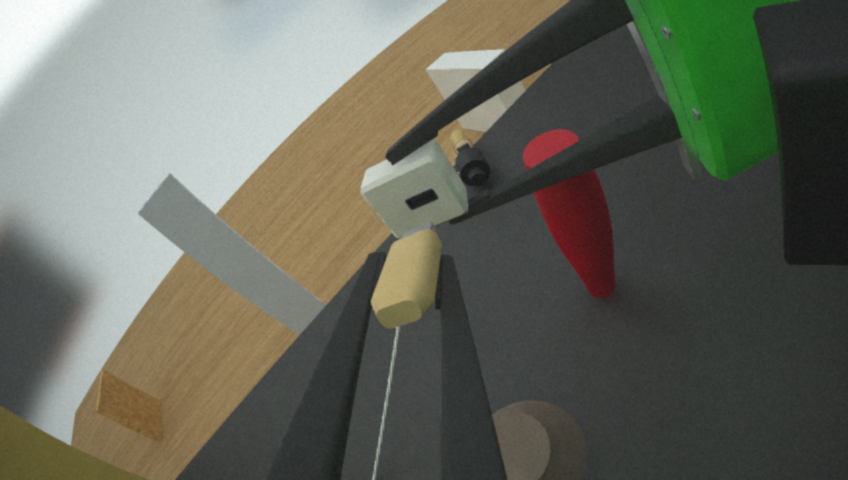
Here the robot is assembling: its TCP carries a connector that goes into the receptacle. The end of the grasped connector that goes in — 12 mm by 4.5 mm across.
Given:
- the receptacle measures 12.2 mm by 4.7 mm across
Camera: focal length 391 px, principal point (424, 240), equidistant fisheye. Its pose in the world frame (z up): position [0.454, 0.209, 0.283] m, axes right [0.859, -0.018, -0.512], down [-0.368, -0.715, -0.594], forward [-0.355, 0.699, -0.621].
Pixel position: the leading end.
(420, 231)
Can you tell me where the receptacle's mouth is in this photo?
(421, 199)
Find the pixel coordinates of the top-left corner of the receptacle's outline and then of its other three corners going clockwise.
(406, 201), (431, 189), (436, 198), (412, 208)
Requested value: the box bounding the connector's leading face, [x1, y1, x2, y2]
[403, 220, 437, 242]
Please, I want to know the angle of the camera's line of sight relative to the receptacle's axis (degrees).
37
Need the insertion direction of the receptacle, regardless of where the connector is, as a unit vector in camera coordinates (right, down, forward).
[0.03, -0.68, 0.73]
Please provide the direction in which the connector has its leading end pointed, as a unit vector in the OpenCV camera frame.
[0.11, -0.46, 0.88]
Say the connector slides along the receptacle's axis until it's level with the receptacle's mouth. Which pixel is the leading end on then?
(422, 196)
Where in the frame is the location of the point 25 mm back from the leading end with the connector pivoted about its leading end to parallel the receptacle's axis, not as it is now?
(417, 282)
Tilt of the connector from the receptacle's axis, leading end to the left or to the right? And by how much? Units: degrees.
5° right
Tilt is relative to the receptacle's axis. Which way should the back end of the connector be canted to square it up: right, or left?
It should be canted right.
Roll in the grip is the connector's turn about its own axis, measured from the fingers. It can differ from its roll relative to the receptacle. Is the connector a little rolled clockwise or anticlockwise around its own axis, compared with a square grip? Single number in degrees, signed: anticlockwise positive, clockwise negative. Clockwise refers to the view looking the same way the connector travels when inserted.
29
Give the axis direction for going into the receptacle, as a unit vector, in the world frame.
[0.02, 1.00, -0.07]
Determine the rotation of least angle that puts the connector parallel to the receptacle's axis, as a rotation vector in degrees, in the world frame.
[15, -1, -4]
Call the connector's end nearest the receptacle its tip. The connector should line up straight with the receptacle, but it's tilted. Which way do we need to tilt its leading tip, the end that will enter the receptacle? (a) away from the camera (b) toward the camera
b
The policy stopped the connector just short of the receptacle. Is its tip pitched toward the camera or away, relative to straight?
Its tip is pitched away from the camera.
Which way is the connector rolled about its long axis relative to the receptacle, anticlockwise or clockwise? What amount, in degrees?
1° clockwise
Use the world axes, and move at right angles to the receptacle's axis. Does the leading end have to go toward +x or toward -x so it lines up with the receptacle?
-x
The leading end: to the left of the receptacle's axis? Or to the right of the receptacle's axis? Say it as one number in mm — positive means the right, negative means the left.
0.3
